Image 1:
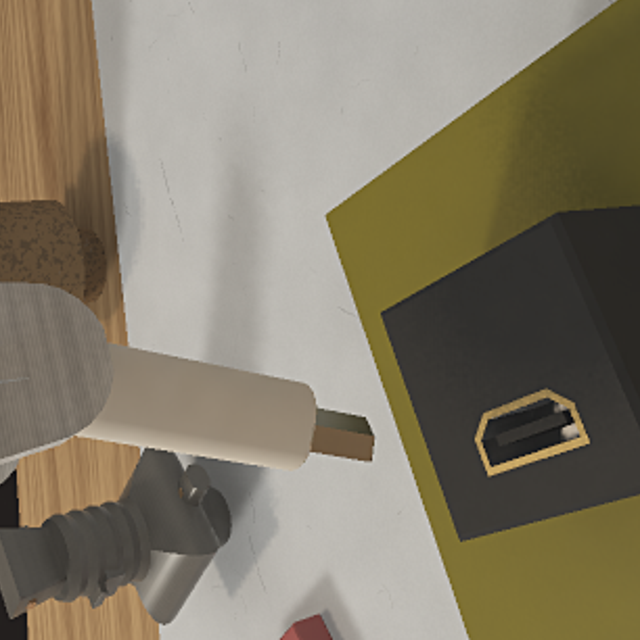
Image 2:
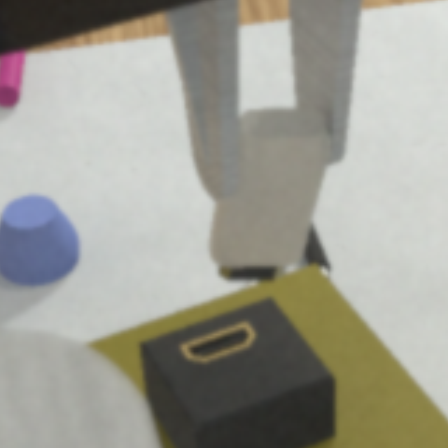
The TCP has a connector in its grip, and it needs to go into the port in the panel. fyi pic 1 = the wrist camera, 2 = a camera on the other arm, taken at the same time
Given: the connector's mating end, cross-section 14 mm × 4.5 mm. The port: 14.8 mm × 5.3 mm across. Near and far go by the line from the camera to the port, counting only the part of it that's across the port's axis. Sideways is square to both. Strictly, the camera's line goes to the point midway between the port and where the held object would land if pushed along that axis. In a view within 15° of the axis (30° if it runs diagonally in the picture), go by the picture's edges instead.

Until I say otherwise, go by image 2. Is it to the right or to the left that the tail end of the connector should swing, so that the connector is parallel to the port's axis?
left
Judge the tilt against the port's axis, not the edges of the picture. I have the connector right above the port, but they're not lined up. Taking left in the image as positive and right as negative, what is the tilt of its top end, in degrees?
-8°
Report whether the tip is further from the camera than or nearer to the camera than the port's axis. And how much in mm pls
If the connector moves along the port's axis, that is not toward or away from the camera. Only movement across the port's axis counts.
2.3 mm nearer
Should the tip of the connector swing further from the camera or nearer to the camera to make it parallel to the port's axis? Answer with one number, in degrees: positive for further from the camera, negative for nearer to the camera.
-17
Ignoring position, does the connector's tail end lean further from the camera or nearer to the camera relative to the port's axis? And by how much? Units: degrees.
17° nearer
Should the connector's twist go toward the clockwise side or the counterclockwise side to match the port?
counterclockwise
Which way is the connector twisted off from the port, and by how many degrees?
Clockwise, 20°
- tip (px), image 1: [339, 434]
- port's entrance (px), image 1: [525, 430]
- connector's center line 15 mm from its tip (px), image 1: [222, 412]
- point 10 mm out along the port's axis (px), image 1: [466, 446]
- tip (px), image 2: [249, 273]
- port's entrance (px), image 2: [220, 343]
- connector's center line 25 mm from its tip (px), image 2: [265, 204]
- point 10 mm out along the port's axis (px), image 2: [217, 310]
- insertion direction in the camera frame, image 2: [0.08, 0.76, 0.64]
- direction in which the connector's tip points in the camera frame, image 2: [-0.07, 0.54, 0.84]
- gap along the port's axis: 22.2 mm
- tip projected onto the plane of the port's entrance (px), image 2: [253, 349]
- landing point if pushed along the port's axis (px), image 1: [476, 402]
